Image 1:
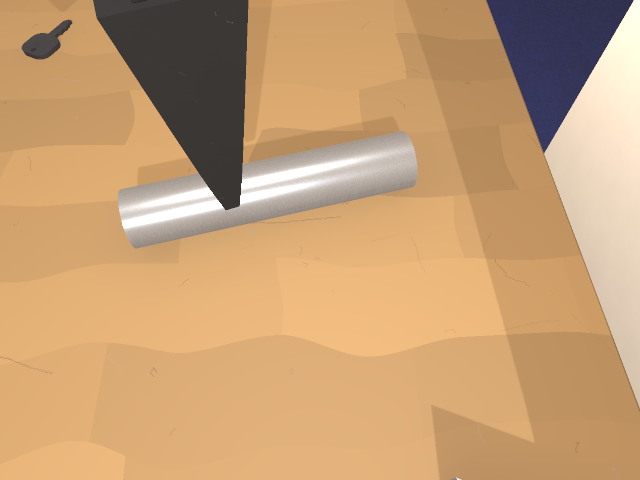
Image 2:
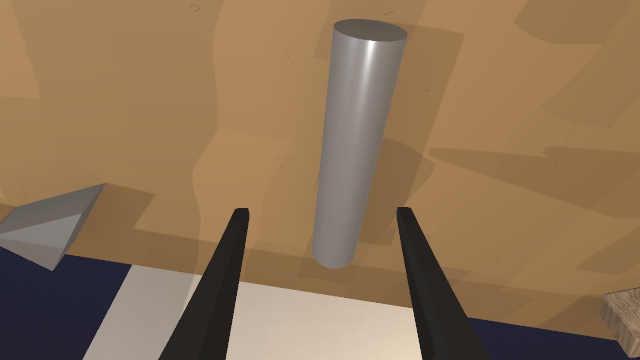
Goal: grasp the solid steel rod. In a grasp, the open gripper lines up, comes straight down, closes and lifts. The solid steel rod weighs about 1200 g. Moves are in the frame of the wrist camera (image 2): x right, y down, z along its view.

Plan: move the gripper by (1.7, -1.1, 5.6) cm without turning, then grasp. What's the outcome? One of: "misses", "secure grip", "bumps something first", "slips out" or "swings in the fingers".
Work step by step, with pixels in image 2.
Open fingertips: (298, 183) and (403, 182)
Their height above the table: 2.9 cm
Way in: clear.
The fingers overlap it by 0.5 cm from their tips.
They meet a corner or a slope.
That's too steep for friction to hold.
Answer: slips out
